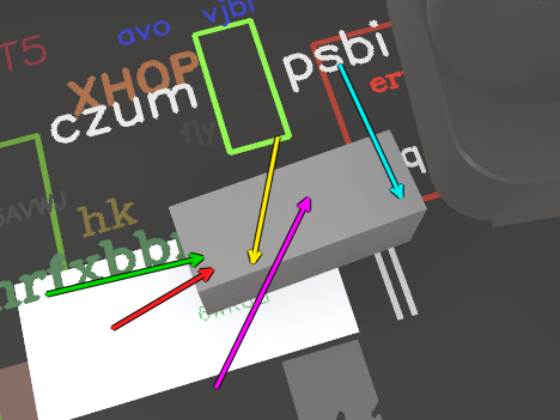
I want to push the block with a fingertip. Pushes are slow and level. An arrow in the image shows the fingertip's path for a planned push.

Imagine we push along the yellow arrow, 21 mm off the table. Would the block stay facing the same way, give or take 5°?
No

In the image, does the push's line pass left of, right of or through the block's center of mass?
Left of it

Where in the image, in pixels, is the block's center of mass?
(296, 224)

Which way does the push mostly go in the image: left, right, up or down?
down

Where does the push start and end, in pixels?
From (277, 138) to (253, 261)
